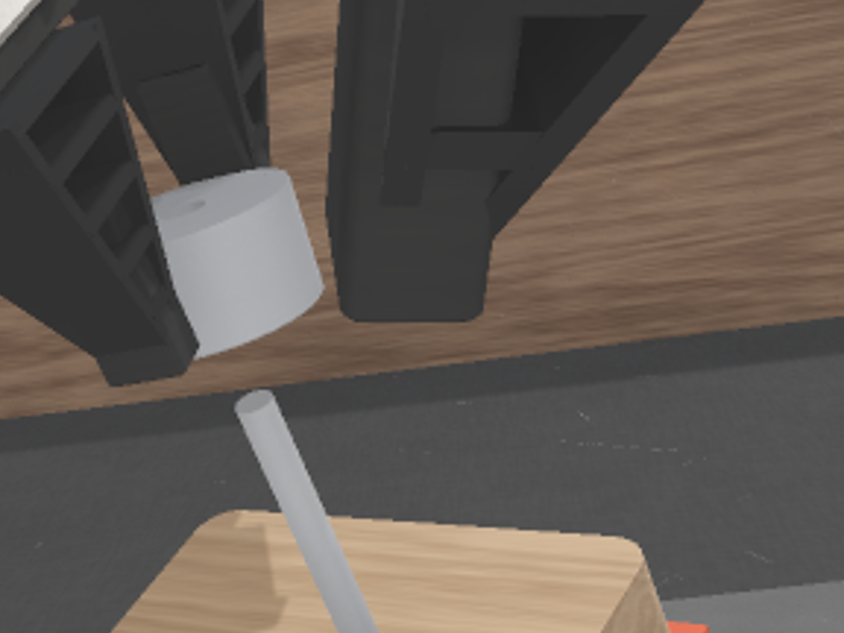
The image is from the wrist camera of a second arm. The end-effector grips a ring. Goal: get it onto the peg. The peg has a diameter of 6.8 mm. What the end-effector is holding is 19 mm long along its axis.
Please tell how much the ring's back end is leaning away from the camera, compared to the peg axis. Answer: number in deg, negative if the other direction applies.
9.5

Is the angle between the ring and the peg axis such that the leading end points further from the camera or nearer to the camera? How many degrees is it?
nearer, 9.5°

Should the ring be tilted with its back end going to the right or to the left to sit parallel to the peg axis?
left

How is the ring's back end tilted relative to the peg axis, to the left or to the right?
right

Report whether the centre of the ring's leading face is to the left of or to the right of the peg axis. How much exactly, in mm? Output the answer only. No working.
right, 0.3 mm

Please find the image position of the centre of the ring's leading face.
(218, 320)

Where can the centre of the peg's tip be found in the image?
(253, 401)

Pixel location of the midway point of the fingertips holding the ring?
(201, 287)

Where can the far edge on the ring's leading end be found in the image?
(205, 294)

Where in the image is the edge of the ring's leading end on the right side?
(322, 284)

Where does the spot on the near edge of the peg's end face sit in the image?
(257, 410)

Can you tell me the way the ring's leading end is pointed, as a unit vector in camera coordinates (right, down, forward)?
[0.32, 0.89, 0.32]

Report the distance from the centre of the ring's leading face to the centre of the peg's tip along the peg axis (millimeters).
16.3 mm

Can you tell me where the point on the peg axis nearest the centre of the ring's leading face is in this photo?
(217, 322)

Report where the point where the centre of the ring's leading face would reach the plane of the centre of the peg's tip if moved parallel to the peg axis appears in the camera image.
(254, 399)

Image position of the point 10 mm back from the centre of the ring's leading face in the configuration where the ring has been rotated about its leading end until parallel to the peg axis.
(195, 269)
